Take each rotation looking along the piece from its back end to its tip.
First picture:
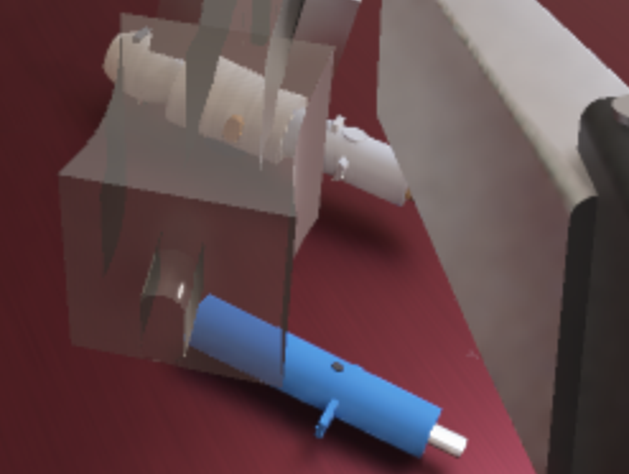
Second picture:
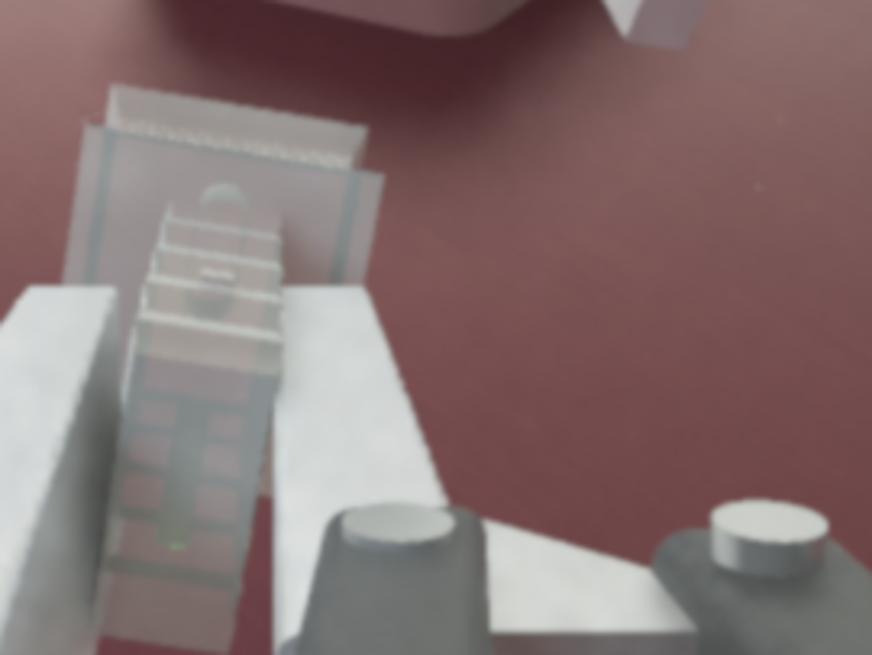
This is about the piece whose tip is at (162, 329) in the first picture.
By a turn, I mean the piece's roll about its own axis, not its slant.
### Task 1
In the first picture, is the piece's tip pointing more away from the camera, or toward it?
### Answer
Toward

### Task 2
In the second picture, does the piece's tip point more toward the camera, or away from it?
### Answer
Away

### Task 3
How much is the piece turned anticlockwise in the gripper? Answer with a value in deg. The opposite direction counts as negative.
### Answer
-10

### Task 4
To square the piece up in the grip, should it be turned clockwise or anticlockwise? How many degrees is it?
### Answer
Anticlockwise, 10°
